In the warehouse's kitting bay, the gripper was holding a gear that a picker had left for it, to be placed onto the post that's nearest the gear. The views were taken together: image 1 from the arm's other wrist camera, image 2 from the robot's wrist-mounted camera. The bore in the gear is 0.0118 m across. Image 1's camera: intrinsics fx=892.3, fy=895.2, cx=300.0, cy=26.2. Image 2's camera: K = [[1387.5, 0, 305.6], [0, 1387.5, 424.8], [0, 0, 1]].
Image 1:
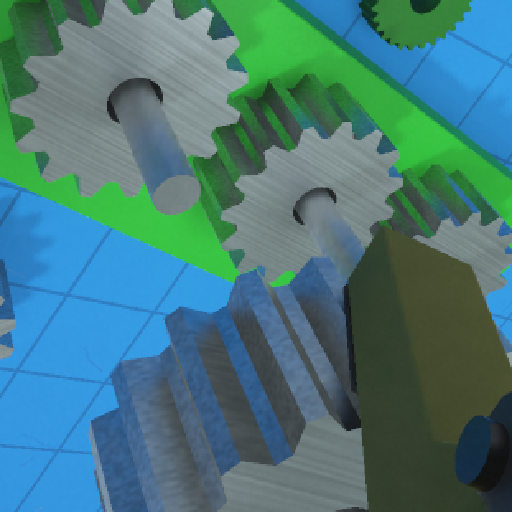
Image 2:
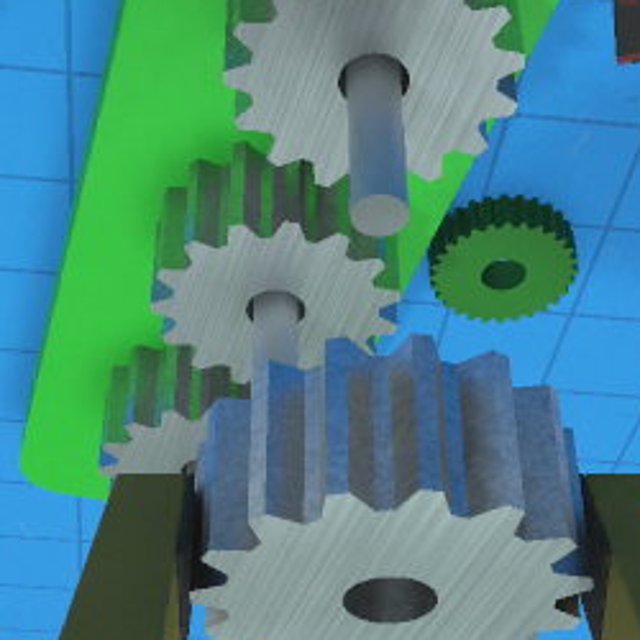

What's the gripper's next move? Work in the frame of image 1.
It's lined up and straight, so guide it straight on.

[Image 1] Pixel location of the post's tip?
(177, 195)

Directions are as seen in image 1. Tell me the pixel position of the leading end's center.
(264, 393)

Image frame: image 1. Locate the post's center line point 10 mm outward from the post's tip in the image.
(193, 231)

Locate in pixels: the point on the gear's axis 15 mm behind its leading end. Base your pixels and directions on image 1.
(306, 487)

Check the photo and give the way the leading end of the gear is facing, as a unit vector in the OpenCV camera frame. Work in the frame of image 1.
[-0.39, -0.48, 0.79]

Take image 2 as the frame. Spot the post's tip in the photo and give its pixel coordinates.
(379, 215)

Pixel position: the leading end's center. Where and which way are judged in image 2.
(384, 453)

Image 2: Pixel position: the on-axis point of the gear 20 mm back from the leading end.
(389, 584)

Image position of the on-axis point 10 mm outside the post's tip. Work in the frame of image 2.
(381, 264)

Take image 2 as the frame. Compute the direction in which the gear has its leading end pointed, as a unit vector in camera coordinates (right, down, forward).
[0.00, -0.81, 0.59]

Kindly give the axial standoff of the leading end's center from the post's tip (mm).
43.7 mm

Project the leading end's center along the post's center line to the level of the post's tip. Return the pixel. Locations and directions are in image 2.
(375, 217)

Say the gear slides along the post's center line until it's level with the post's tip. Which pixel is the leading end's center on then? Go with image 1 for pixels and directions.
(177, 198)
